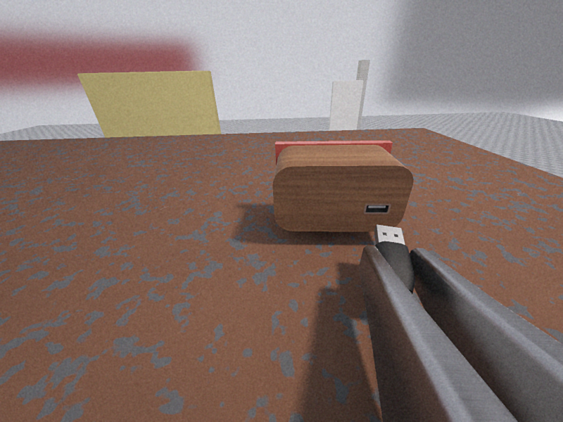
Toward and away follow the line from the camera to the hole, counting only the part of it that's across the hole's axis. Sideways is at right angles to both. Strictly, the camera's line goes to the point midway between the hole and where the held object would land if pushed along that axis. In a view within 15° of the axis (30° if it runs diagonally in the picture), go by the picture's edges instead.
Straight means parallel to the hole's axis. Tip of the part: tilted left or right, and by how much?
Right by 15°
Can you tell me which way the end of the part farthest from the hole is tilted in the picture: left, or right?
Left
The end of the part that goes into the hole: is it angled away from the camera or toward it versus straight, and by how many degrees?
Toward the camera, 5°
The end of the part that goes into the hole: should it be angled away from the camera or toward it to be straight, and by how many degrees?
Away from the camera, 5°
